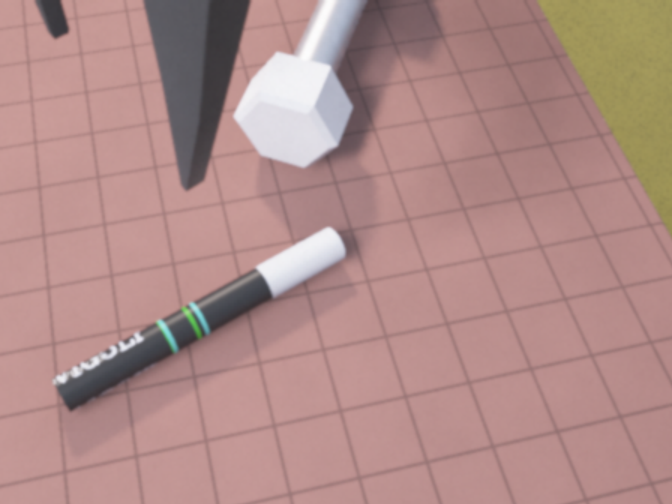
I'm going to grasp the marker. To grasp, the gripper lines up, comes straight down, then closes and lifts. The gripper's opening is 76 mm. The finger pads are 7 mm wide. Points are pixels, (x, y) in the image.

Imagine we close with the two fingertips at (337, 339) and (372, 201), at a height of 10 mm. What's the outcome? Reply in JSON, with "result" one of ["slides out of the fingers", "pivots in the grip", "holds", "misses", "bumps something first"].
{"result": "misses"}
